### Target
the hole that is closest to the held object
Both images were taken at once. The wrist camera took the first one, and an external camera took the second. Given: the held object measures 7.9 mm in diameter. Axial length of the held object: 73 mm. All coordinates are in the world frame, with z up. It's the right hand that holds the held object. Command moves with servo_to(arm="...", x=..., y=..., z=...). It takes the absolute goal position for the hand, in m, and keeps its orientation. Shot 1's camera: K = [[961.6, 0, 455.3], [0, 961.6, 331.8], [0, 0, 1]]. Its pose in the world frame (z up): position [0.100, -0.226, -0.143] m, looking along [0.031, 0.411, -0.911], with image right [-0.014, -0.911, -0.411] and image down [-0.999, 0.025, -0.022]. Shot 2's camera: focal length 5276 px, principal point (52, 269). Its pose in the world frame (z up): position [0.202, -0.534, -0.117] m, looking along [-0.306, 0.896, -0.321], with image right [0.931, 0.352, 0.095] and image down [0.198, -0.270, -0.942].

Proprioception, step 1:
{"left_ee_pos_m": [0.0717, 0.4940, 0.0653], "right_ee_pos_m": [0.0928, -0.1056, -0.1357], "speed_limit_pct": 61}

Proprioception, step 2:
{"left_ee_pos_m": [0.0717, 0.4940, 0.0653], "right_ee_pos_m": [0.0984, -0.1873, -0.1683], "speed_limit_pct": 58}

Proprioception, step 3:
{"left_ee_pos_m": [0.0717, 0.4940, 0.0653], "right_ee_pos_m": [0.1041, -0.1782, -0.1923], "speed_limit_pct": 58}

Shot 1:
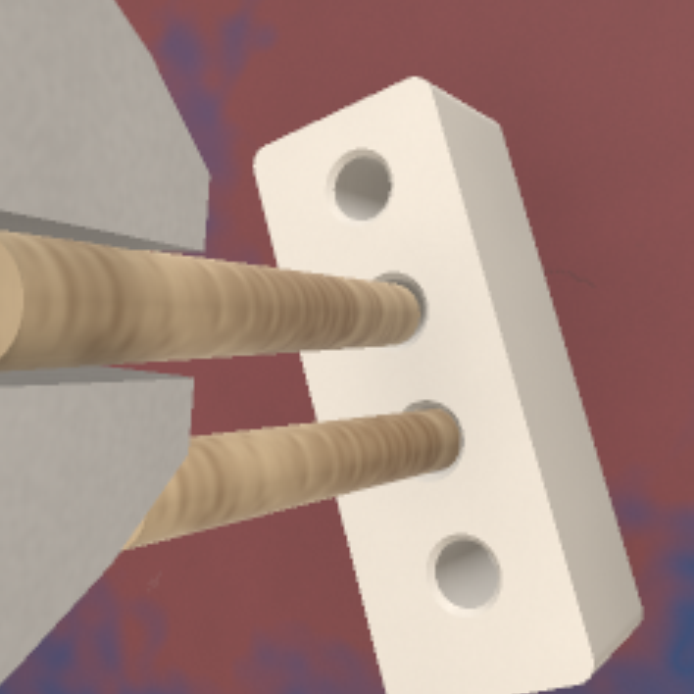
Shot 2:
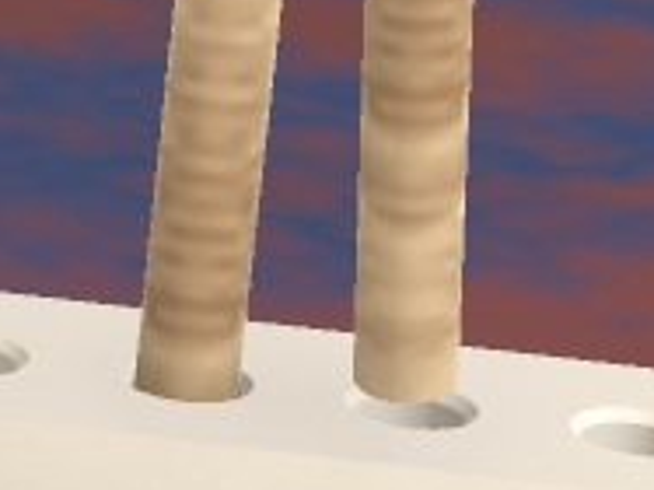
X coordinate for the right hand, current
0.1041
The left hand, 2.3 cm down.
servo_to(arm="left", x=0.0717, y=0.4940, z=0.0423)
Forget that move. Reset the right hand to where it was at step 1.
servo_to(arm="right", x=0.0928, y=-0.1056, z=-0.1357)
